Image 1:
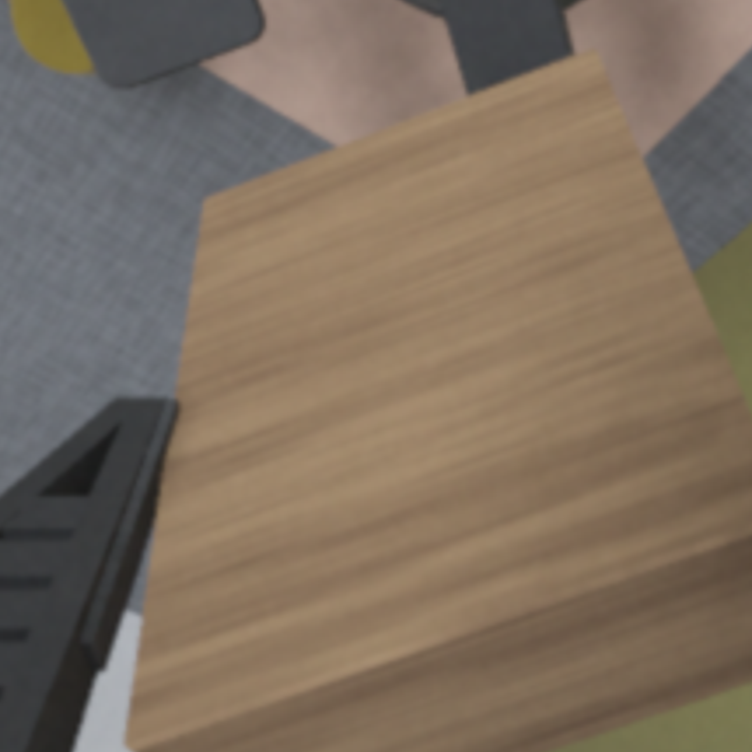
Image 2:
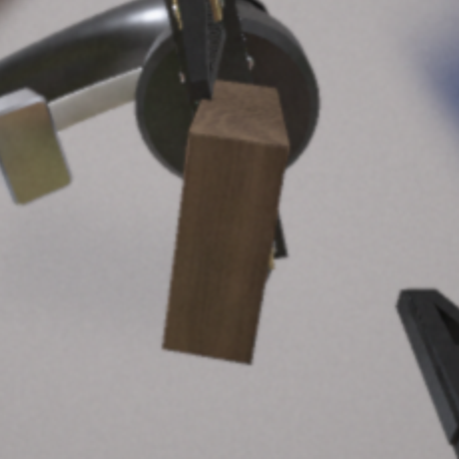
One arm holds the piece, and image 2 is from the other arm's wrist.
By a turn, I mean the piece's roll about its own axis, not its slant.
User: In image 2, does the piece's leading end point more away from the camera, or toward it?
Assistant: Toward
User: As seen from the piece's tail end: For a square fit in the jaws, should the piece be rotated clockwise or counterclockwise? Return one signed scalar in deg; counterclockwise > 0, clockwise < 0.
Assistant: -19.5
